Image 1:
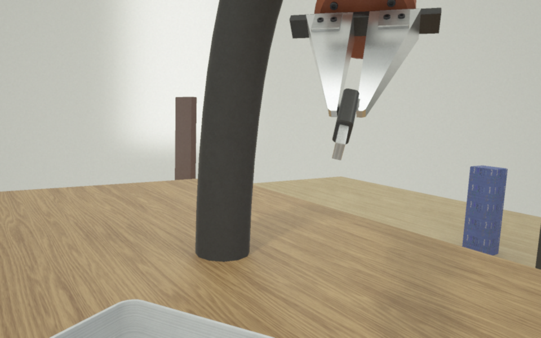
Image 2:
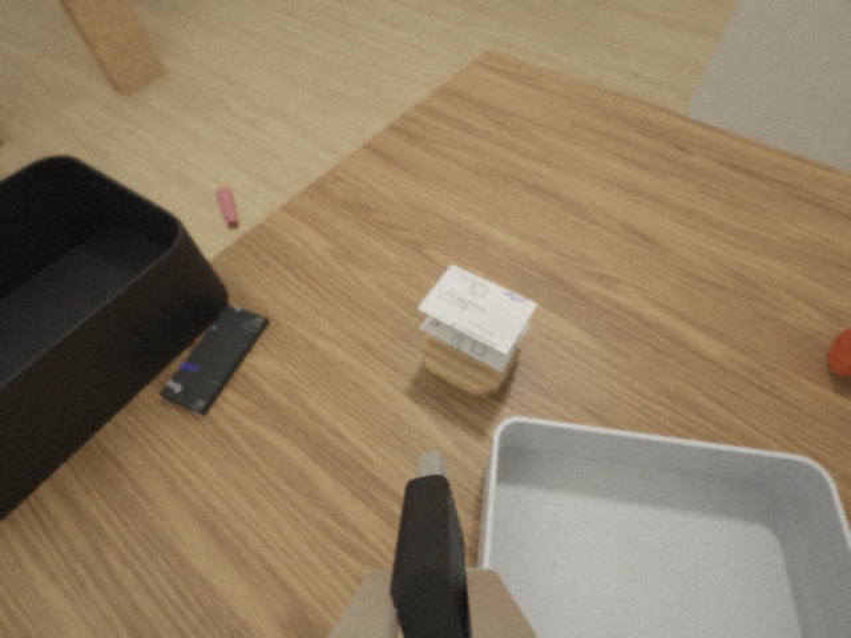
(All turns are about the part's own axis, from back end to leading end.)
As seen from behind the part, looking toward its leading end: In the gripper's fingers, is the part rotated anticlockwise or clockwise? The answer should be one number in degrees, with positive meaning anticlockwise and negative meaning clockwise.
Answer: 14

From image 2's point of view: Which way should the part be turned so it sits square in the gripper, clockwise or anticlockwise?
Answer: Clockwise

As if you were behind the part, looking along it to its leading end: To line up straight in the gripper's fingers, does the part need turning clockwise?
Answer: Yes

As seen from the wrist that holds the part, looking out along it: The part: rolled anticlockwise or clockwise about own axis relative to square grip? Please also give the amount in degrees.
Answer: Anticlockwise, 14°
